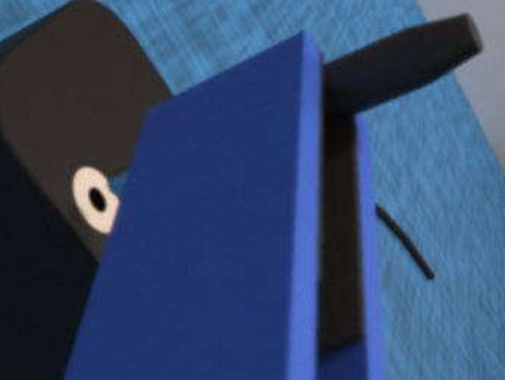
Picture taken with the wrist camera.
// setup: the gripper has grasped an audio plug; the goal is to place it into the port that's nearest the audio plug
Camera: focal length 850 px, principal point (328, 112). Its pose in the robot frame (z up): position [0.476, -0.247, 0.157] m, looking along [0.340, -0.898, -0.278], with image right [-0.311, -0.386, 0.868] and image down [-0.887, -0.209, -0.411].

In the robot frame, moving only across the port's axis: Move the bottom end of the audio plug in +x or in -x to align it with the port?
+x
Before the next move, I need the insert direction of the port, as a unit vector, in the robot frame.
[0.00, 0.00, -1.00]
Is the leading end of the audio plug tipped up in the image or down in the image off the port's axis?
Up
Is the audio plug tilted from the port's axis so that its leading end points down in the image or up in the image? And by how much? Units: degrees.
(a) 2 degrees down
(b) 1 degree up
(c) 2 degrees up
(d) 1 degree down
c
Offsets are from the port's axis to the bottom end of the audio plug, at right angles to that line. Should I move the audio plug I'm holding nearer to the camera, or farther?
I should move it farther.
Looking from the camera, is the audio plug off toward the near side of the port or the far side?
Near side
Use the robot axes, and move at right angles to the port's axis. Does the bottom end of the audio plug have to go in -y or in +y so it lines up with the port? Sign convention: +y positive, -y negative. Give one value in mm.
-5
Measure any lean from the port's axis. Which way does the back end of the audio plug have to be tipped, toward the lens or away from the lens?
Away from the lens
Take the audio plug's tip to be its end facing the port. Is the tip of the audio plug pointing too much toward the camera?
No
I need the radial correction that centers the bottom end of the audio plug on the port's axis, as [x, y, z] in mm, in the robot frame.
[1.4, -5.4, 0.0]
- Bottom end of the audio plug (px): (113, 186)
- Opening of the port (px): (97, 199)
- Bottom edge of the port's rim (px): (103, 212)
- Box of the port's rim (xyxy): [87, 187, 106, 212]
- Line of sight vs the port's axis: 58 degrees
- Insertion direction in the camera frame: [-0.87, 0.41, 0.28]
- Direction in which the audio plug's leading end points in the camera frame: [-0.86, 0.36, 0.35]
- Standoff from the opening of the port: 7 mm
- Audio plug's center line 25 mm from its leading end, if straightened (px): (271, 109)
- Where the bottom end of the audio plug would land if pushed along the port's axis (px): (74, 204)
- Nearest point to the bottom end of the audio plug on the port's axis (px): (134, 182)
